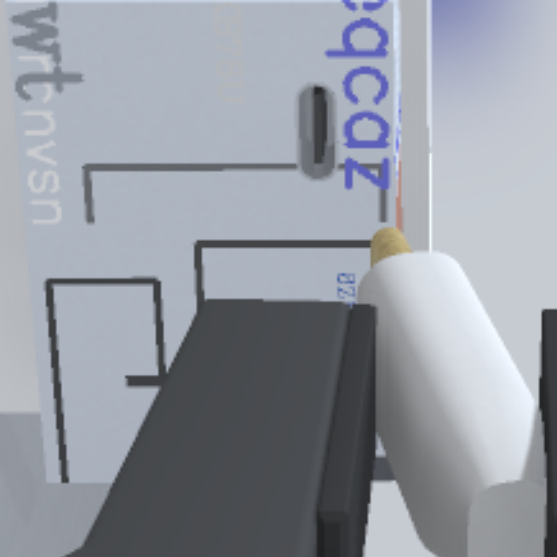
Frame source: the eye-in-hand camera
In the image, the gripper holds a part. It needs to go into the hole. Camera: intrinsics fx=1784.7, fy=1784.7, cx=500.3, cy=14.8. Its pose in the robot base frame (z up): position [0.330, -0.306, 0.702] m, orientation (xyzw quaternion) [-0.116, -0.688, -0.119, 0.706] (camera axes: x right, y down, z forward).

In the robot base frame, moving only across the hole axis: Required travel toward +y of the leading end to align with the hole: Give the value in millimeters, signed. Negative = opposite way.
1
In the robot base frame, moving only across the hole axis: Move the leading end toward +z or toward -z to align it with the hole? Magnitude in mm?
-z, 7 mm
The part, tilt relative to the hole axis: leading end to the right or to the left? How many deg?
left, 15°
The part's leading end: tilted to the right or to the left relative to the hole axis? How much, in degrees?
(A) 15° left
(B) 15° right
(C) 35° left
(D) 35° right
A
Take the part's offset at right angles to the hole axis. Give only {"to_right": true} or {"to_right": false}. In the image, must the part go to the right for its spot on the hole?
{"to_right": false}
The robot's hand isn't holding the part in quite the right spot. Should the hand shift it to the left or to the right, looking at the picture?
It should shift it to the left.
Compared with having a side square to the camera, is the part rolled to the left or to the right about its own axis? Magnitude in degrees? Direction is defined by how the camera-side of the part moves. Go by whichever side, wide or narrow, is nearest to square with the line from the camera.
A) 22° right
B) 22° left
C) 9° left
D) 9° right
A
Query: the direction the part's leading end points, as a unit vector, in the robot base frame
[-0.97, -0.03, -0.26]
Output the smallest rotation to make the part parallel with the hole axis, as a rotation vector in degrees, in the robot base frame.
[0, 15, -2]
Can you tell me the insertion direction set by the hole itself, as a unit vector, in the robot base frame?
[-1.00, 0.00, 0.00]
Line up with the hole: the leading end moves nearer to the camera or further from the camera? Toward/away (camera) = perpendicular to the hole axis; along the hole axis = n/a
further
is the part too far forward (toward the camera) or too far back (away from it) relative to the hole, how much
too far forward, 2 mm
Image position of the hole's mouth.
[316, 132]
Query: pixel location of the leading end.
[386, 276]
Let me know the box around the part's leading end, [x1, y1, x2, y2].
[369, 225, 403, 326]
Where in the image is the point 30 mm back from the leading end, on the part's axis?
[502, 524]
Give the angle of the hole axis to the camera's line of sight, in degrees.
23°
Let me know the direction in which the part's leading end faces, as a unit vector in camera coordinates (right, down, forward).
[-0.28, -0.35, 0.90]
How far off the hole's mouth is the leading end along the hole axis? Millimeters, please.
29 mm
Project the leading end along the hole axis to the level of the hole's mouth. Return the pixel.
[398, 121]
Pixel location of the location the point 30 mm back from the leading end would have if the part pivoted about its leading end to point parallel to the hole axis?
[367, 522]
